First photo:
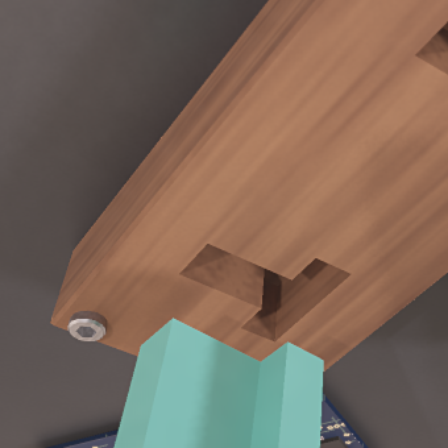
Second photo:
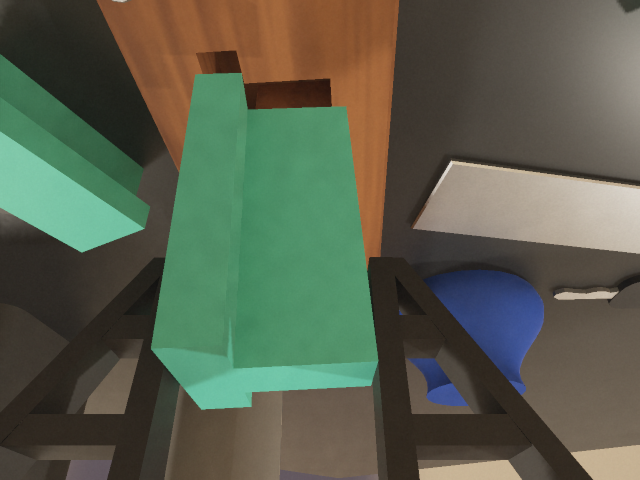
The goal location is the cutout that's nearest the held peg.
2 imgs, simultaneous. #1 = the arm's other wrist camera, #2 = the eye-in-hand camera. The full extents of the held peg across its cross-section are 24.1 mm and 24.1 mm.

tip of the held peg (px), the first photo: x=219, y=362
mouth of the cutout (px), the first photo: x=254, y=285
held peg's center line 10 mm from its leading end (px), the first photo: x=209, y=422
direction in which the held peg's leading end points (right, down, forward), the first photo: [0.04, -0.57, 0.82]
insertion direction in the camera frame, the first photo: [0.00, -0.59, 0.81]
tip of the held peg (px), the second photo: x=278, y=129
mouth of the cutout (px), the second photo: x=271, y=102
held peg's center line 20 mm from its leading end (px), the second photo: x=278, y=219
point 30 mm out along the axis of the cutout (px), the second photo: x=261, y=220
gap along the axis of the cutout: 13.4 mm
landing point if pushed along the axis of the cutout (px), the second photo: x=281, y=82
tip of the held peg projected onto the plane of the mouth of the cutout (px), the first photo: x=227, y=293
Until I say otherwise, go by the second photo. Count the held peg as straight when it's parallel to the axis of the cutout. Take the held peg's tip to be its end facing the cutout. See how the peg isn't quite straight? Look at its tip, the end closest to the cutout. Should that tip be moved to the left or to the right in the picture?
Right
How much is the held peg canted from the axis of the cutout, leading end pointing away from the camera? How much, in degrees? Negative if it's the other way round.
+1
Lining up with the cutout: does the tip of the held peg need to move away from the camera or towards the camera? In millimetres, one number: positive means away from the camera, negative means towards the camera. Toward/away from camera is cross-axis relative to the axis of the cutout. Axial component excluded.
+5.1
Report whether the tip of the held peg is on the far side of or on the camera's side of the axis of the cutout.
camera's side
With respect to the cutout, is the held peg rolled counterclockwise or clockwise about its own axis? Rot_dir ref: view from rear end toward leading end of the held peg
clockwise
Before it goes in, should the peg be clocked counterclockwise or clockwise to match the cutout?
counterclockwise
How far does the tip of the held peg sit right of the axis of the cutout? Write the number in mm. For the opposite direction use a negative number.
+1.6
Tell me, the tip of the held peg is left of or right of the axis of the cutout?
right
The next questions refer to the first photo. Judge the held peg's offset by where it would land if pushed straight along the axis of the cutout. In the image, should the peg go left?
No
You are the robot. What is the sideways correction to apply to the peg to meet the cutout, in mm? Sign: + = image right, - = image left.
+4.5 mm
